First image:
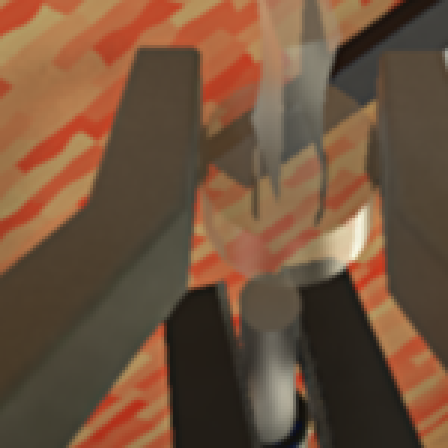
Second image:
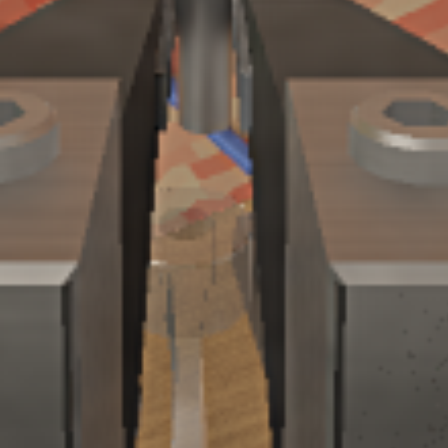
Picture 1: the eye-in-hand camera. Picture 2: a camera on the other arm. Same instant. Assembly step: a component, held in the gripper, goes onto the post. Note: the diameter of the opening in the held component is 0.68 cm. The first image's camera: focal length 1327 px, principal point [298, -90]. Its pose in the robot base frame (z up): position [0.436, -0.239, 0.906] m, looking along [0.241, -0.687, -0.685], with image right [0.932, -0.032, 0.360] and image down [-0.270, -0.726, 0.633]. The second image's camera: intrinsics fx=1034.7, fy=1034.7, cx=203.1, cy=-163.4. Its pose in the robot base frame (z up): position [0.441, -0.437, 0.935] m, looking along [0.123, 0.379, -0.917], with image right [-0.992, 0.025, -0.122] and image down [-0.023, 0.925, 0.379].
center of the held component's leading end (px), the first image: [287, 204]
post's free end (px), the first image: [268, 301]
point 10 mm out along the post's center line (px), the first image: [269, 260]
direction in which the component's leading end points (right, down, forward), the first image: [-0.02, 0.63, 0.78]
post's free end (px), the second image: [204, 120]
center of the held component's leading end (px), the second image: [185, 223]
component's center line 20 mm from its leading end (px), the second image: [187, 361]
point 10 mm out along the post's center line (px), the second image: [205, 196]
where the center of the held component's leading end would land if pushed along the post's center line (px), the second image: [184, 109]
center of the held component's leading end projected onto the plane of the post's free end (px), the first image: [285, 272]
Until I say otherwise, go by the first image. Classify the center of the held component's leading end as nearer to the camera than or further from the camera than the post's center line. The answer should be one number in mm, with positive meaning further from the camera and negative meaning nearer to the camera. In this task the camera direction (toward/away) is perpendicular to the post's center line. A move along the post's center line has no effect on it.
3.2
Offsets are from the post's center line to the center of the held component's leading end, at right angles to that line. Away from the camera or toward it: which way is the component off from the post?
away
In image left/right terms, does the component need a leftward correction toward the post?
Yes
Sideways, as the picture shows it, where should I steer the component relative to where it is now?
Further left
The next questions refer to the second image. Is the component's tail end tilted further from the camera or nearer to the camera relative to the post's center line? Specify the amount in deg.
0 degrees
